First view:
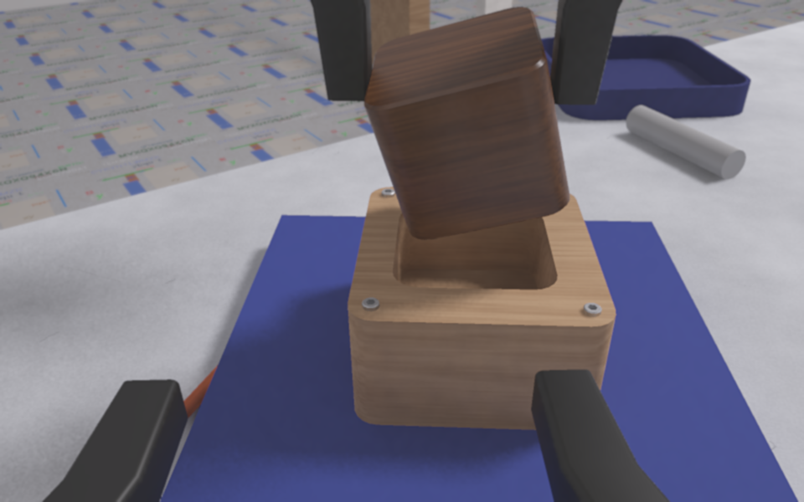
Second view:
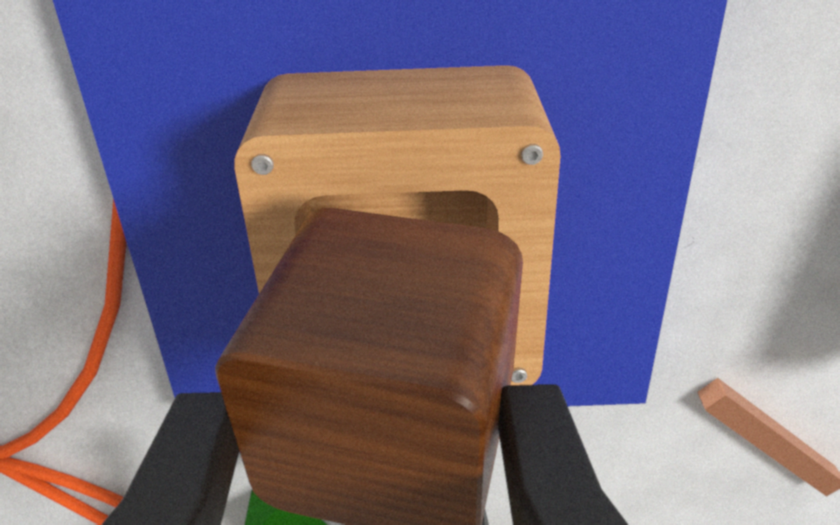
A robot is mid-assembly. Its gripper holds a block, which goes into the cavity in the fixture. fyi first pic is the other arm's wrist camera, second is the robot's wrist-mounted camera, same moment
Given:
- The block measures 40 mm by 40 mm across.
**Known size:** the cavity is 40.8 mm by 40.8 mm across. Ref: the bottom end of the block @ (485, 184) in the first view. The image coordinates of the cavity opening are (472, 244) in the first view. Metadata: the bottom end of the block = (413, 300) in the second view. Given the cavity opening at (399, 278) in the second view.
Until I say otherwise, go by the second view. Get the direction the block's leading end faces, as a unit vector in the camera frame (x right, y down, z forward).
[0.25, -0.63, 0.74]

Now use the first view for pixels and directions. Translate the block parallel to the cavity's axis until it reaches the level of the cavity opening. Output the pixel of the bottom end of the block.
(482, 234)

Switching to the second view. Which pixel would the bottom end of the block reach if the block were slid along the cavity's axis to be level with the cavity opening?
(412, 256)

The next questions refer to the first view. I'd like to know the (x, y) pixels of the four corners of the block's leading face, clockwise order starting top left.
(417, 163), (551, 132), (570, 211), (410, 243)

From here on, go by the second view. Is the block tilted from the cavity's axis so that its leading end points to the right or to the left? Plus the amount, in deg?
Right, 16°

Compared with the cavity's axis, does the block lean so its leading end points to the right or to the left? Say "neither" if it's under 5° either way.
Right

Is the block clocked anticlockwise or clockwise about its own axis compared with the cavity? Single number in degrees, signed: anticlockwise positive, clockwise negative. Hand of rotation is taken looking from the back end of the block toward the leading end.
-1

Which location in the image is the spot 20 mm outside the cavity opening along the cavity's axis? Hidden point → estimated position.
(399, 340)

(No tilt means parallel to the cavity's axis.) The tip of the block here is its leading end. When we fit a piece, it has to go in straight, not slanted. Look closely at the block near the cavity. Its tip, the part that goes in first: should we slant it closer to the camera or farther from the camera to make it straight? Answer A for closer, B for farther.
B

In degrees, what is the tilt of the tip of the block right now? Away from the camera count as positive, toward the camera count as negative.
-6°

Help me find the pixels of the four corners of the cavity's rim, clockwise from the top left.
(289, 196), (500, 188), (494, 348), (313, 355)

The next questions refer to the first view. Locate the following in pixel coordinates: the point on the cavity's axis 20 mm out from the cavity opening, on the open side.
(476, 176)

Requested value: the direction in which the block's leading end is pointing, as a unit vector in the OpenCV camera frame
[0.28, 0.76, 0.58]

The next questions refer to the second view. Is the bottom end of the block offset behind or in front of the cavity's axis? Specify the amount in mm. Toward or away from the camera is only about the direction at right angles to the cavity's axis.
In front, 5.4 mm
